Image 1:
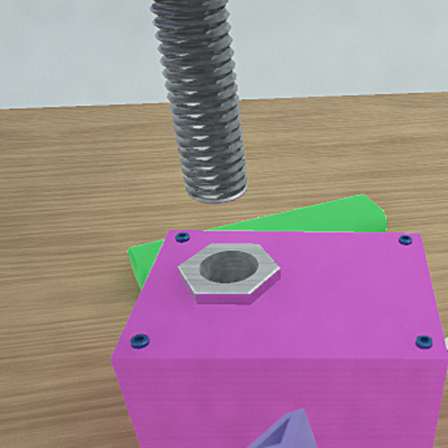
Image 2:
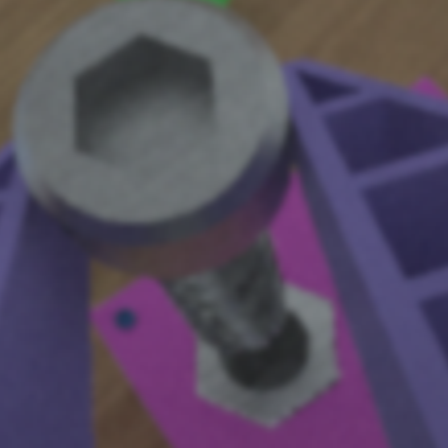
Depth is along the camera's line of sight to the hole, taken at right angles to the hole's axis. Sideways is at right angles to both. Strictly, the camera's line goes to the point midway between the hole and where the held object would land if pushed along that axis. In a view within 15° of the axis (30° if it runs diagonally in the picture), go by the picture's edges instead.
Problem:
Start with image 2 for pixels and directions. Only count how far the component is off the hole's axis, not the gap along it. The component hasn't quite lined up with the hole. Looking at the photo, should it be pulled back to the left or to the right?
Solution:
It should be pulled back to the right.
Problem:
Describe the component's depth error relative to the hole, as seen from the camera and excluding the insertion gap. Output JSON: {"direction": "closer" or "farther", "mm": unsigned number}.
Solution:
{"direction": "farther", "mm": 1.5}
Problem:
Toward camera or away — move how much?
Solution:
1.5 mm toward the camera.
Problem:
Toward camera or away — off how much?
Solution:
1.5 mm away from the camera.
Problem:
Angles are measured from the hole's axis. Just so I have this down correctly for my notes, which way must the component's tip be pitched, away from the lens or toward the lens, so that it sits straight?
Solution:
Toward
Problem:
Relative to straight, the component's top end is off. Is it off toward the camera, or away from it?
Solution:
toward
